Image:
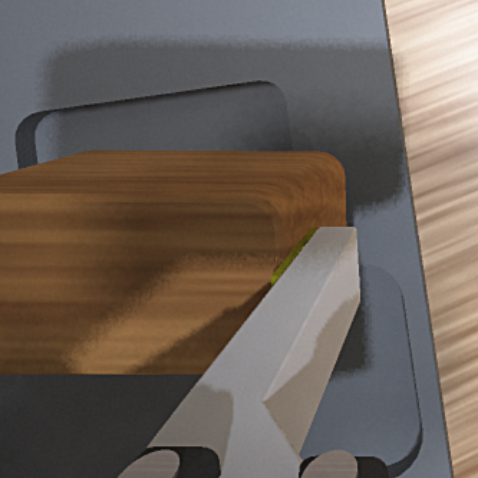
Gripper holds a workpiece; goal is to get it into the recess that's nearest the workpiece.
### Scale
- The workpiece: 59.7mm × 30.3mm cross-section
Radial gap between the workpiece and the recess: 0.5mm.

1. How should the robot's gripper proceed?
Tilt the workpiece's back end 5° toward the top of the picture and 8° nearer to the camera, pivoting on its leading end. Roll it 9° anticlockwise, as seen from its back end. Move the workpiece 16 mm toward the top of the picture and 13 mm further from the camera. Then slide it straight in.
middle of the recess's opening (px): (160, 160)
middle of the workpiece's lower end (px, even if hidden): (212, 217)
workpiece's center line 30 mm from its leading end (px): (96, 287)
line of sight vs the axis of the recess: 30°
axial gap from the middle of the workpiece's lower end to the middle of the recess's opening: 11 mm
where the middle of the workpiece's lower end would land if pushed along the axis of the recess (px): (234, 206)
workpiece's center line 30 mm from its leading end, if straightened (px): (118, 261)
